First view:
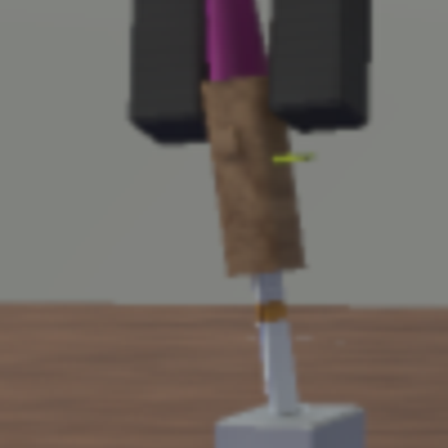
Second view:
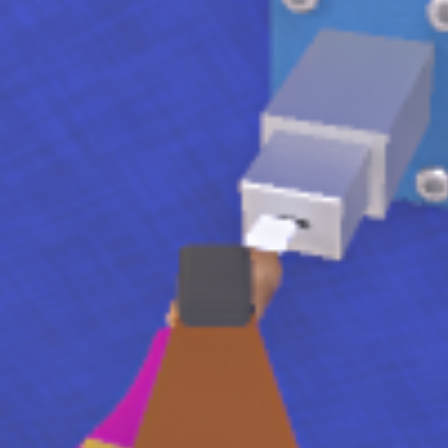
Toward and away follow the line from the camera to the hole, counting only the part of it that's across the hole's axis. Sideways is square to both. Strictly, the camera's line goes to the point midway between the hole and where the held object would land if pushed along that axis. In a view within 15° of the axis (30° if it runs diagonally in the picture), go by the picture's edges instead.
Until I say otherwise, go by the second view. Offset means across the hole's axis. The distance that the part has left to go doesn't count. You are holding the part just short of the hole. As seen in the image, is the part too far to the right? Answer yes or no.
No
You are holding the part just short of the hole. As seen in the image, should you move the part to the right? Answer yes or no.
Yes
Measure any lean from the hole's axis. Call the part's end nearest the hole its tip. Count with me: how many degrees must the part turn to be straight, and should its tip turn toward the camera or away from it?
8 degrees, toward the camera.
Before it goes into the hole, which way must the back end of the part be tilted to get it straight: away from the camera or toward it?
The back end must be tilted 8° away from the camera.
